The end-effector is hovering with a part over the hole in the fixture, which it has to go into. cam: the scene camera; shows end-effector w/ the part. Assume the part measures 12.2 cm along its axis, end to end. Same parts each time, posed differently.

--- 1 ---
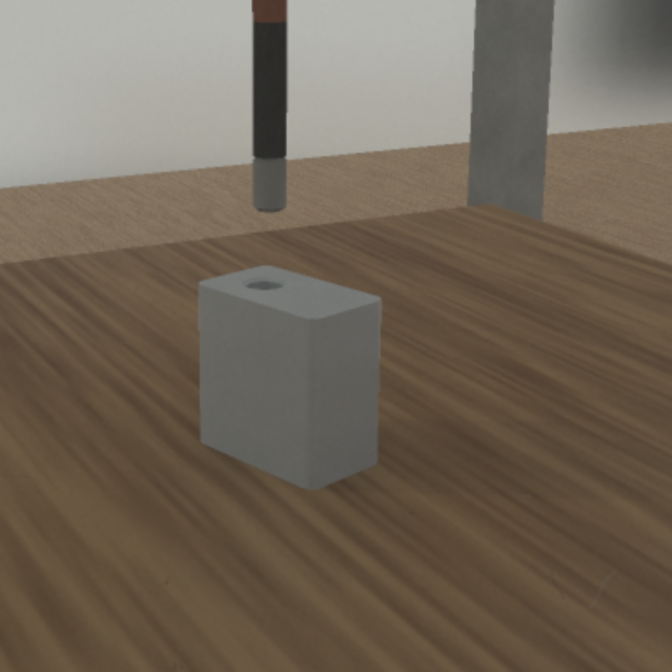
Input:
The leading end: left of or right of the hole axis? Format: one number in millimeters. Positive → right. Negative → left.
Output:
1

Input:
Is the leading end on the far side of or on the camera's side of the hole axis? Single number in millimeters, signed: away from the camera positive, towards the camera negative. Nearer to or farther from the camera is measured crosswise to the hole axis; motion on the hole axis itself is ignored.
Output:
1
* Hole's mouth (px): [264, 283]
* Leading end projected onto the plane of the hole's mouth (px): [269, 281]

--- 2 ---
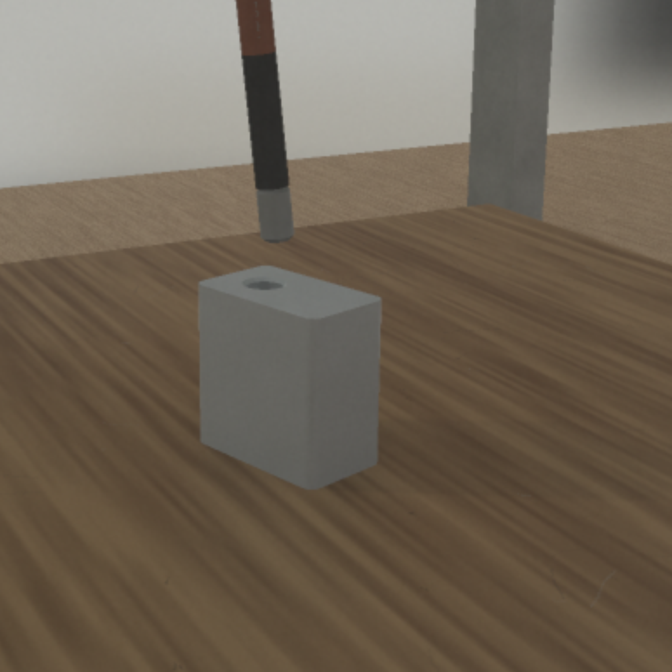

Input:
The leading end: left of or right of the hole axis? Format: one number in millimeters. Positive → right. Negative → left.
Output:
3

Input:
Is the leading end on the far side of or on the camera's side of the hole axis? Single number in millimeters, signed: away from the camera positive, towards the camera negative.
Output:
-1
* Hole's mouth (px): [264, 283]
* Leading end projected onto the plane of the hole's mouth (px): [277, 284]

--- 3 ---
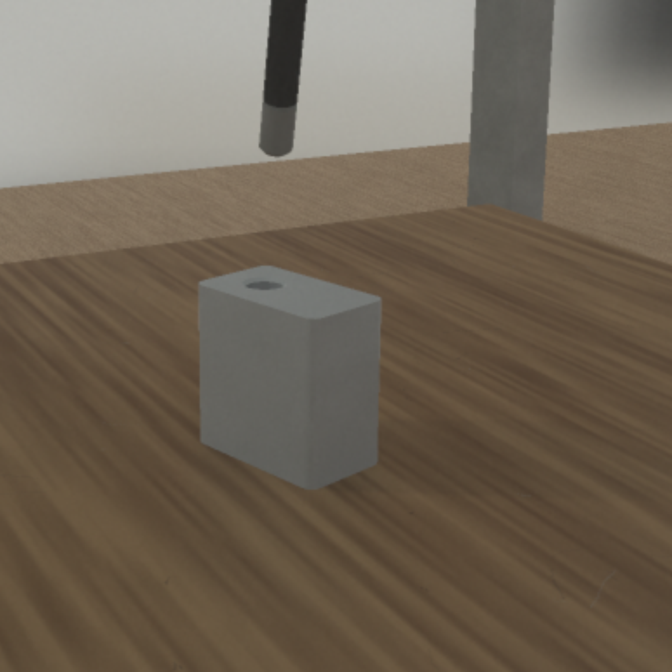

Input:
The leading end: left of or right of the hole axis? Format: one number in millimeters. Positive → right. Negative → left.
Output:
2

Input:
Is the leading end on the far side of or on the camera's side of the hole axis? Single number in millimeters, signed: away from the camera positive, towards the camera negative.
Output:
1
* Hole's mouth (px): [264, 283]
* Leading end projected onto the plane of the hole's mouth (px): [275, 282]

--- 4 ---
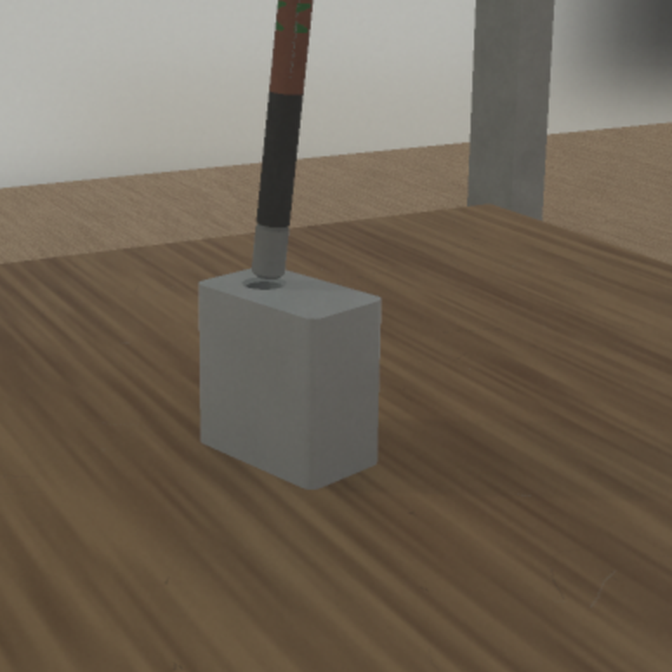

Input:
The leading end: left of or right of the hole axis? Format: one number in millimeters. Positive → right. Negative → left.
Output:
1

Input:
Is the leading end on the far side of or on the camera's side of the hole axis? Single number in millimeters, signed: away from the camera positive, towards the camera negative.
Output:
-1
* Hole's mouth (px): [264, 283]
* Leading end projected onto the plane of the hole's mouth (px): [267, 284]

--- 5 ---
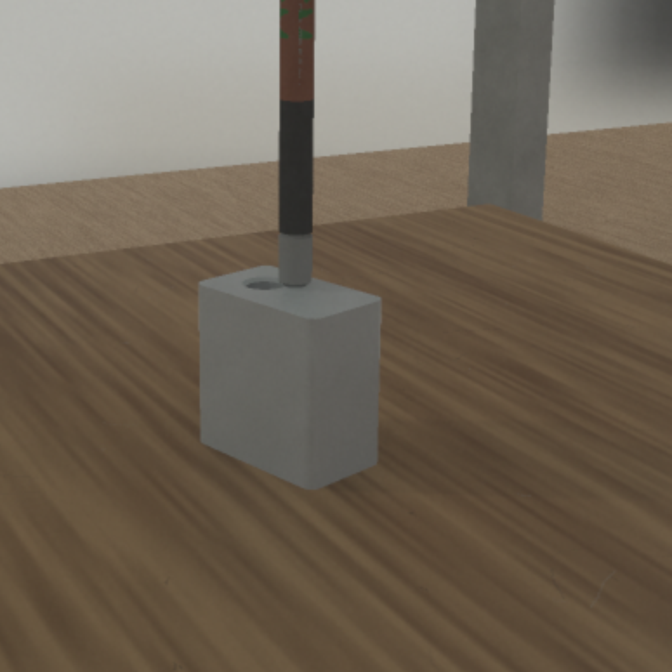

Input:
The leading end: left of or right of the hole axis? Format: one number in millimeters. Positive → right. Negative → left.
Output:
7

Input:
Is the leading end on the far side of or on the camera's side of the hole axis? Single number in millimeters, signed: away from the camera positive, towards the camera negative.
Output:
-2
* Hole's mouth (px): [264, 283]
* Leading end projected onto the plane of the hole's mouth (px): [295, 286]

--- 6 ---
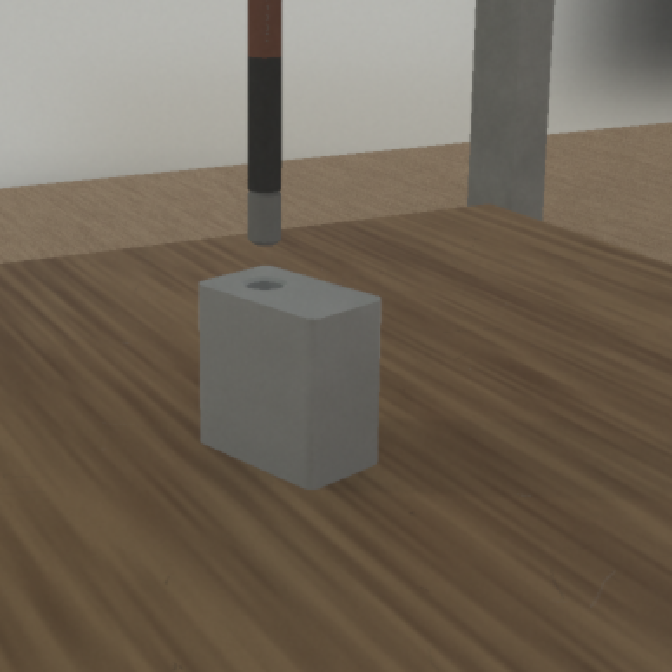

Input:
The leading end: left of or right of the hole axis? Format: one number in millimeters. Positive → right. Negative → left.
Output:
0

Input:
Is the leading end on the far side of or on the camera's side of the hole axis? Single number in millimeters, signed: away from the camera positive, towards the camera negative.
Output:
0
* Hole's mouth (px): [264, 283]
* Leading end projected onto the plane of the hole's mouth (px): [264, 283]

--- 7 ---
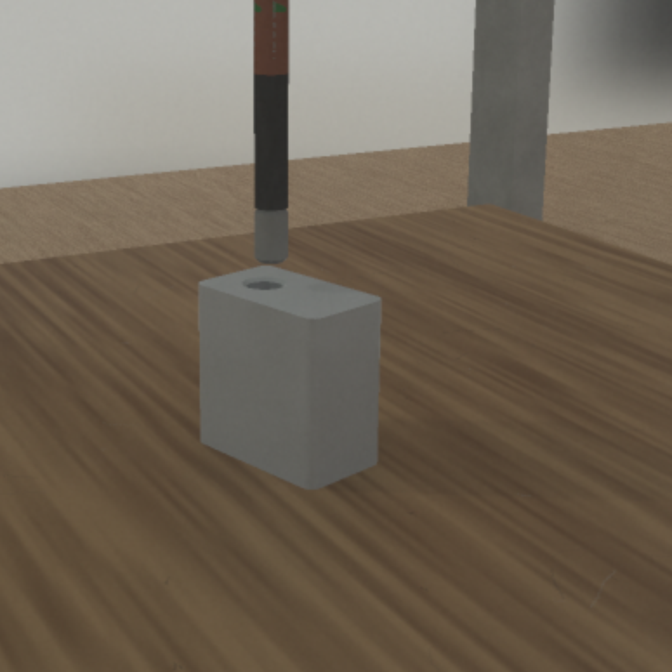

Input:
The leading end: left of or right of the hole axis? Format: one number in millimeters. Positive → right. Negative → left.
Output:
1

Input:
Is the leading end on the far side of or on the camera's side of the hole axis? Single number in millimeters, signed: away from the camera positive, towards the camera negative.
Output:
-3
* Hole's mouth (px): [264, 283]
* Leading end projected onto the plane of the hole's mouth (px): [271, 286]

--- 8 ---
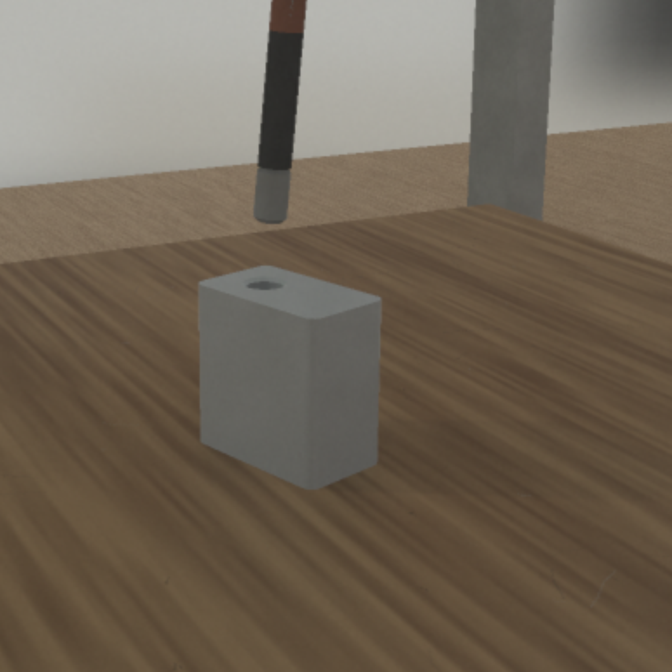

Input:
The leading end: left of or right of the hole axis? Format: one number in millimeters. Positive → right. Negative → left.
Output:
1

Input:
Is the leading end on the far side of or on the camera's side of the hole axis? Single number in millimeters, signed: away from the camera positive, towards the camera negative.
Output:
-3
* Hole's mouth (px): [264, 283]
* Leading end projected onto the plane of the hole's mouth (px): [269, 286]
